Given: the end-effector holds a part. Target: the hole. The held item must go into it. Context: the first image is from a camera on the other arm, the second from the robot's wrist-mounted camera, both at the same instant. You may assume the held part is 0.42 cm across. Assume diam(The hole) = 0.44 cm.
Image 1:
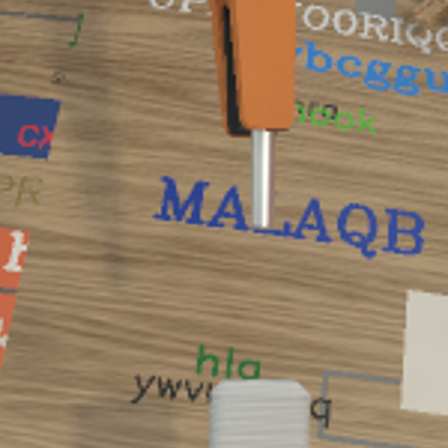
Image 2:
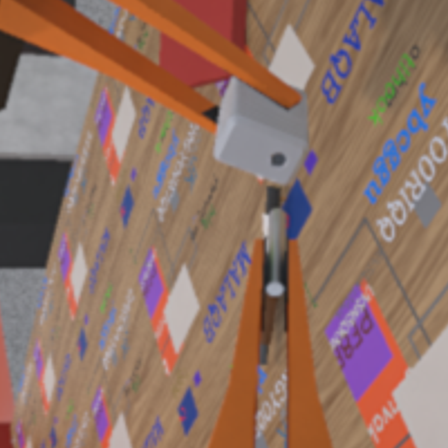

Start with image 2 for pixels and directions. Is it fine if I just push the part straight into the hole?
Yes. It's lined up and straight, so slide it straight in.
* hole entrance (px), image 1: (259,380)
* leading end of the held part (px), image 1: (262,228)
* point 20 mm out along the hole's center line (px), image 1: (261,263)
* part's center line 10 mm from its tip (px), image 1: (263,170)
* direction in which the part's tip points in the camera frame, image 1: [-0.01, 1.00, 0.07]
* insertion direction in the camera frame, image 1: [-0.02, 1.00, 0.07]
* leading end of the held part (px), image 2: (277,214)
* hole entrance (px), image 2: (278,160)
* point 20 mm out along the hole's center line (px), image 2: (277,201)
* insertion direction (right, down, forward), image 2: [0.03, -0.59, 0.81]
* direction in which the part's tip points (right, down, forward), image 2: [0.04, -0.59, 0.81]
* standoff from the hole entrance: 26.1 mm
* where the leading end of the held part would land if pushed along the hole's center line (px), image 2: (278,160)
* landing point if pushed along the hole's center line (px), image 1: (259,380)
